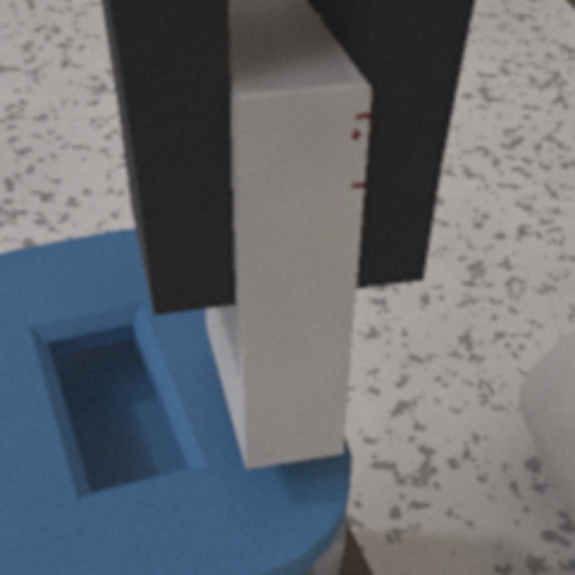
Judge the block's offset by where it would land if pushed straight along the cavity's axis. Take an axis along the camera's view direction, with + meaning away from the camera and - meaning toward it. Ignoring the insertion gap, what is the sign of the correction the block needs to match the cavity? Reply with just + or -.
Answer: +
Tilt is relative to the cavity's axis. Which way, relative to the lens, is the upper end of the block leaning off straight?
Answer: Away from the lens
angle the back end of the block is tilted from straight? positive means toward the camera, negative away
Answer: -6°
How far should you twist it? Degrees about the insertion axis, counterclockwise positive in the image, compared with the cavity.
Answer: +8
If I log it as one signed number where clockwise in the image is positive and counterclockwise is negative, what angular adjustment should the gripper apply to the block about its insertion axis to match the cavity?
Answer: -8°
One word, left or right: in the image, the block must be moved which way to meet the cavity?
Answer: left
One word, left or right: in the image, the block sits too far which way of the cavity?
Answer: right
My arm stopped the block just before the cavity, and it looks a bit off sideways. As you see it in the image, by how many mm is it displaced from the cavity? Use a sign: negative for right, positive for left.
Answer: -16.2 mm
